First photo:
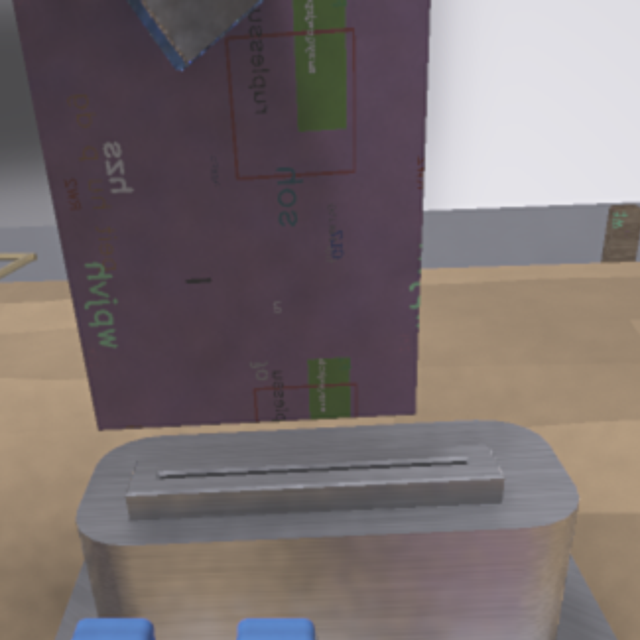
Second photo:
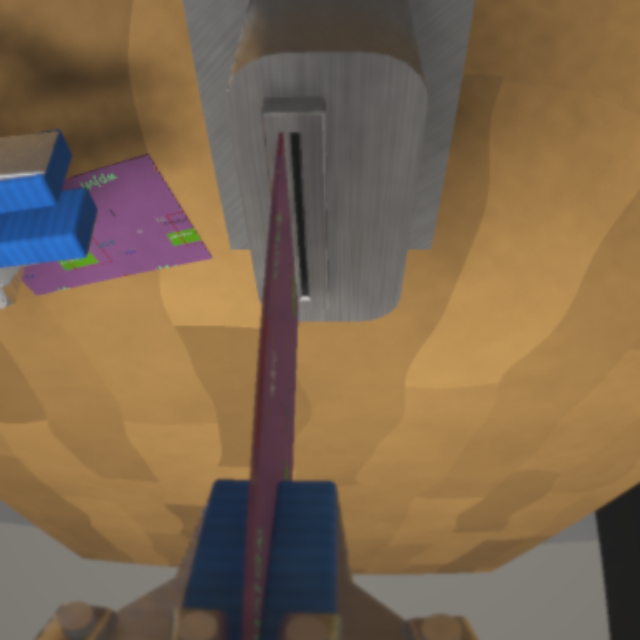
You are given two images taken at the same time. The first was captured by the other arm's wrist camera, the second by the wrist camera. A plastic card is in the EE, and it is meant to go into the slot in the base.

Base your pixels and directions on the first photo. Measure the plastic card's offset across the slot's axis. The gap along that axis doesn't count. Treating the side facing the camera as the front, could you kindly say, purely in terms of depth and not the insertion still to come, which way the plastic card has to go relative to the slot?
Toward the back
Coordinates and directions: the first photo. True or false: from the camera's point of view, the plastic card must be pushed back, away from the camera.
True
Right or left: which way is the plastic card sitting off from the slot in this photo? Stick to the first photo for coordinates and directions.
left
